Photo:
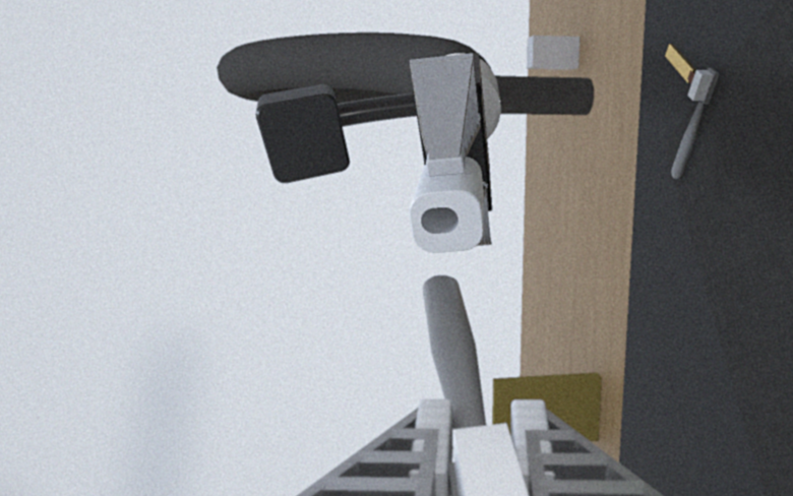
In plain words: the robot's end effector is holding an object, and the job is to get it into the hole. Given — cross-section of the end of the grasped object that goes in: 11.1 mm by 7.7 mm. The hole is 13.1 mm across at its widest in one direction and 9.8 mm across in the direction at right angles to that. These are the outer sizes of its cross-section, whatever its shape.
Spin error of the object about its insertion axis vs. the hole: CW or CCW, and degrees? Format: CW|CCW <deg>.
CW 5.4

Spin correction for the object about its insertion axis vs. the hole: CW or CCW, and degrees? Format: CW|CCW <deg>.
CCW 5.4

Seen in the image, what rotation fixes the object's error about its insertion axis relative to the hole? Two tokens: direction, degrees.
anticlockwise 5.4

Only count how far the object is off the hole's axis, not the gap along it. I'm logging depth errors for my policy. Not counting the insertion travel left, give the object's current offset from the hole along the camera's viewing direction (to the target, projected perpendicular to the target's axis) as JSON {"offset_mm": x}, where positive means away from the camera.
{"offset_mm": 8}

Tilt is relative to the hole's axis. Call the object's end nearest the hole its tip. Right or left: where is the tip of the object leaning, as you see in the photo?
left

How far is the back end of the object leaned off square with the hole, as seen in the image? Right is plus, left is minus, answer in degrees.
9.4°

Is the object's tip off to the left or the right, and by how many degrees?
The left, 9.4°

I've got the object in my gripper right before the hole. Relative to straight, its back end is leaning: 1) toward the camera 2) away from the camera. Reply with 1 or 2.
1

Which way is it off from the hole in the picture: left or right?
Right
